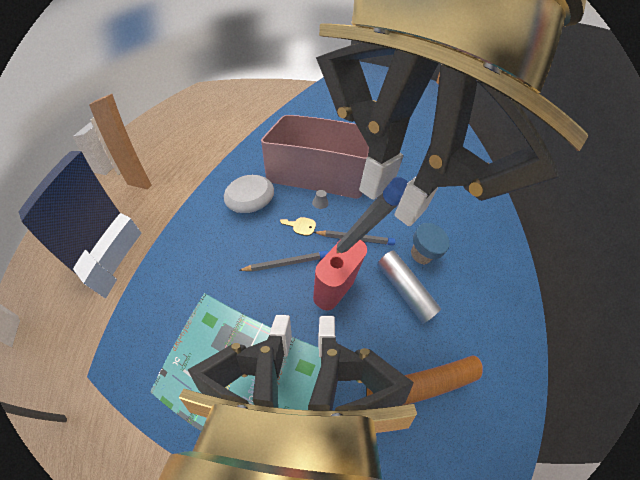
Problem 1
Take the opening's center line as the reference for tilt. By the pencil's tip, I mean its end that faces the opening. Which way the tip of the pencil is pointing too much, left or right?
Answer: It points too much to the left.
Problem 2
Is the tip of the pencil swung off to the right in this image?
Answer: No.
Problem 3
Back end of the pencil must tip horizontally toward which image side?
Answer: Left
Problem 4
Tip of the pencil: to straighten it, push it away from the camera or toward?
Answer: Toward
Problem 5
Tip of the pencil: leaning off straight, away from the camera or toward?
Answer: Away
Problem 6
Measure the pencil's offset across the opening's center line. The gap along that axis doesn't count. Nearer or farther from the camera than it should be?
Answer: farther
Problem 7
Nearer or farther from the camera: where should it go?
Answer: nearer
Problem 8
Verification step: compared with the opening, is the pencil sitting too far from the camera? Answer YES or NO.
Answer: YES
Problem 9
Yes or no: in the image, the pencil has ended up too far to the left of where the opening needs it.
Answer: Yes
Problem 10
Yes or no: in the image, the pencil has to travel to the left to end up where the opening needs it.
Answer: No
